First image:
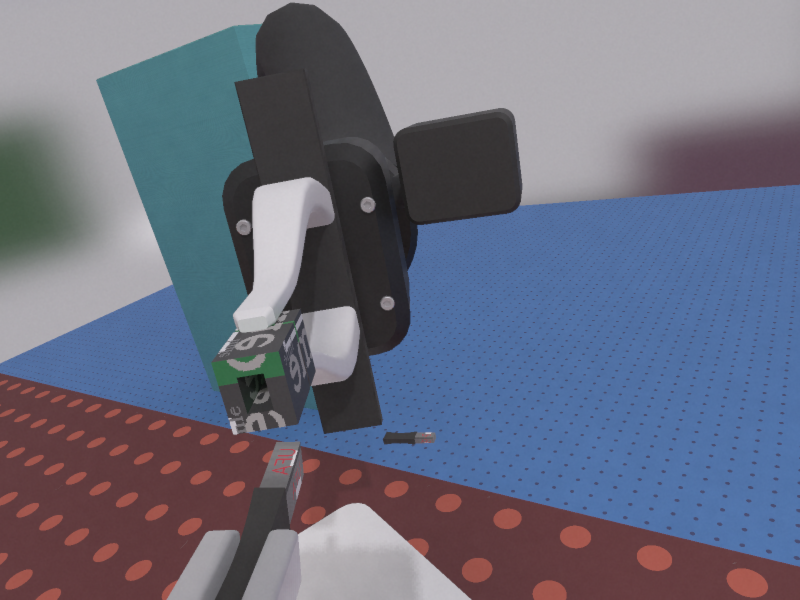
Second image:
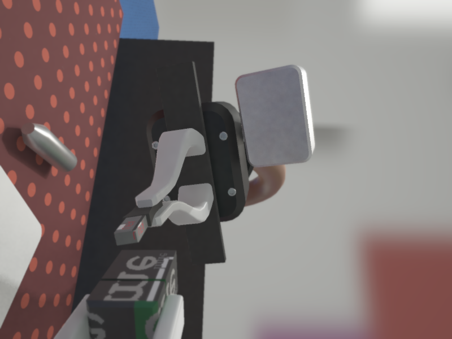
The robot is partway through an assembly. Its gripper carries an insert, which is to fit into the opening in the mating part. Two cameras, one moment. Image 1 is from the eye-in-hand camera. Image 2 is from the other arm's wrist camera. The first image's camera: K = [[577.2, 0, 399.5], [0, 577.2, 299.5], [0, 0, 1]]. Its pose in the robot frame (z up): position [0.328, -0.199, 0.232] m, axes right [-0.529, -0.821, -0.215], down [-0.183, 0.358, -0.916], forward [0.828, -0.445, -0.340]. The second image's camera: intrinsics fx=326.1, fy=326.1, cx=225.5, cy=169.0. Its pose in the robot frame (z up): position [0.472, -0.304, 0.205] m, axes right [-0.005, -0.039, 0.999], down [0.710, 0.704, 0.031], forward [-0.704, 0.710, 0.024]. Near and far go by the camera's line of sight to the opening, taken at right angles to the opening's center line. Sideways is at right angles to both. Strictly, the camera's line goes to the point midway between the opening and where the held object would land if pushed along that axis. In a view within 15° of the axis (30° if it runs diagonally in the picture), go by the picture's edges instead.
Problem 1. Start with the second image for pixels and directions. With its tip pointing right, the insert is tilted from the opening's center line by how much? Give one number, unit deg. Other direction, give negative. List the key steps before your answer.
Tip at (126, 237)
20 mm back along its center line: (141, 215)
If it were straight, that would be at (143, 214)
The difference has a component of 1.2 px left
At about 2.78 px/mm, that's 1.2 / 2.78 = 0.4 mm
Its tail end leans asin(0.4 / 20) = 1° that way, so its tip points right
So: 1
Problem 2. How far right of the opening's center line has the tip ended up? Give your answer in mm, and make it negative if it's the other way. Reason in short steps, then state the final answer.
Tip at (126, 237), opening at (150, 270)
Gap along the axis ≈ 8.4 mm
Pushed straight in, it lands at (116, 250)
Its miss has a component of 39.1 px left
Scale that way ≈ 3.59 px/mm
Offset = 39.1 / 3.59 = 10.9 mm
So: -10.9
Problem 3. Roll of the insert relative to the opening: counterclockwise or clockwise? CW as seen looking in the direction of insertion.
clockwise
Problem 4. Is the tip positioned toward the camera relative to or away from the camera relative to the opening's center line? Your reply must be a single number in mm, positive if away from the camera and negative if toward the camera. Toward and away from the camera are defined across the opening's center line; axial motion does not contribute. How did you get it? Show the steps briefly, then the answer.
The second image: tip at (126, 237), opening at (150, 270)
The first image: tip at (290, 457), opening at (255, 394)
Let g be the gap along the axis, d the offset away from the second image's camera, and s the offset to the right in the second image
s ≈ -10.9 mm
In the second image it looks 5.8 mm out along the axis: 0.54 g - 0.84 d - 0.09 s = 5.8
In the first image it looks 7.1 mm out along the axis: 0.51 g + 0.81 d - 0.29 s = 7.1
Solving: g = 8.3 mm, d = -0.4 mm
So: -0.4
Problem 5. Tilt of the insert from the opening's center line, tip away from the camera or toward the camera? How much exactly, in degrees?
toward, 2°
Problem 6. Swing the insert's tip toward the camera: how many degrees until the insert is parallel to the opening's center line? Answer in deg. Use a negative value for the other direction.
-2
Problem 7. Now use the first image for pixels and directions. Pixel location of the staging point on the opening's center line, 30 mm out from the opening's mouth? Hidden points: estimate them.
(201, 499)
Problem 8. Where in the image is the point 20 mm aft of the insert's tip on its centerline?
(262, 543)
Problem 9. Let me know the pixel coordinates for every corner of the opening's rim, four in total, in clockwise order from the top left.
(236, 377), (263, 373), (273, 410), (247, 414)
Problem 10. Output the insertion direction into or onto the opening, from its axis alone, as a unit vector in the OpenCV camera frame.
[0.01, -0.32, 0.95]
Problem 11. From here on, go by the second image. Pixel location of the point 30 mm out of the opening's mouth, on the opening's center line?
(169, 228)
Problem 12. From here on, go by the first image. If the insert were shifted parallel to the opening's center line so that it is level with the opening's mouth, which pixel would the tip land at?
(298, 431)
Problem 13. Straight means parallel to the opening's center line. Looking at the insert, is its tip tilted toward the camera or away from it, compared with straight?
toward
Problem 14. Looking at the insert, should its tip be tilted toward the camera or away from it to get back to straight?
away
